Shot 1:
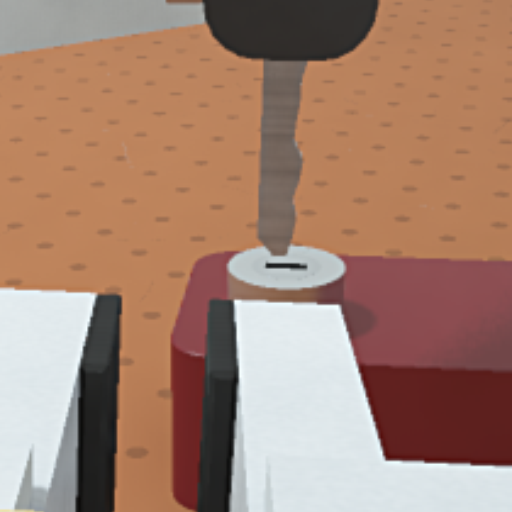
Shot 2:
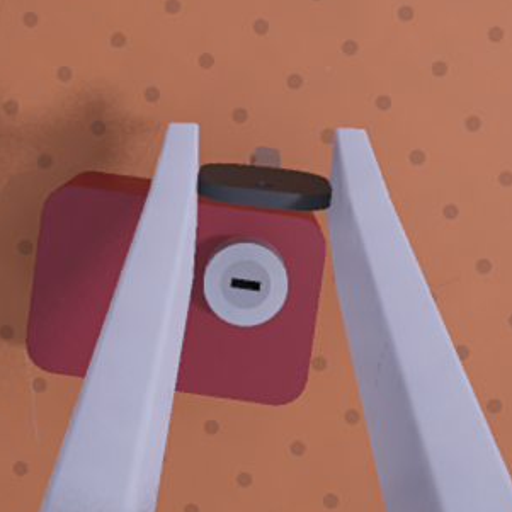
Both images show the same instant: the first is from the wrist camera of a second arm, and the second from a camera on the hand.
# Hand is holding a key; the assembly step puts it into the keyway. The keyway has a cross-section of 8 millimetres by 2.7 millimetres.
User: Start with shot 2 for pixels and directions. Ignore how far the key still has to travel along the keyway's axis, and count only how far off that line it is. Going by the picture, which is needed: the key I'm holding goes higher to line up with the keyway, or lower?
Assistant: lower

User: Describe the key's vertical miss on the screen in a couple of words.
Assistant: Too far up

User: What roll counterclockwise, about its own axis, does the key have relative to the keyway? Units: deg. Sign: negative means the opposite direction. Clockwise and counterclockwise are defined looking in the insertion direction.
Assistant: 2

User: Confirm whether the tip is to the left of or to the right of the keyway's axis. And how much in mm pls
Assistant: Right, 4.4 mm

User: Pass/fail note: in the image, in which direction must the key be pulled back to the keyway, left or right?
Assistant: Left

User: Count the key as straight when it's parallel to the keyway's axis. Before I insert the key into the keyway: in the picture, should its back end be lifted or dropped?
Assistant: Lifted

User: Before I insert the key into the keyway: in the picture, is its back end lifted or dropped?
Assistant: Dropped

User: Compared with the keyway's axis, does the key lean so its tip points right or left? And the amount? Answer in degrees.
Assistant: Right, 1°

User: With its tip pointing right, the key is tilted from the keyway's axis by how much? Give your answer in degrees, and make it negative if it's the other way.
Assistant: 1
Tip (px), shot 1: (279, 254)
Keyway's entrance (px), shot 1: (286, 266)
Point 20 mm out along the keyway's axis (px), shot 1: (289, 167)
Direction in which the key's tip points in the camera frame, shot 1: [0.00, 0.92, 0.38]
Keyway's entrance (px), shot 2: (245, 284)
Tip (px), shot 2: (263, 150)
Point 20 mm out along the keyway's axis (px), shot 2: (245, 303)
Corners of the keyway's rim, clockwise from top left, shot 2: (231, 277), (261, 281), (259, 291), (230, 287)
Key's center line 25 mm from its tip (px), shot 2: (263, 168)
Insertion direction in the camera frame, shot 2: [0.04, -0.06, 1.00]
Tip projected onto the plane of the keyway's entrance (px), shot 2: (262, 144)
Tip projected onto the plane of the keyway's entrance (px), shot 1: (277, 349)

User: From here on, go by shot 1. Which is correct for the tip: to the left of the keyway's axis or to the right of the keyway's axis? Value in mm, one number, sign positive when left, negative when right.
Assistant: 1.2

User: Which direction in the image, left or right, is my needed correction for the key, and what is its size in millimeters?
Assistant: Right, 1.2 mm
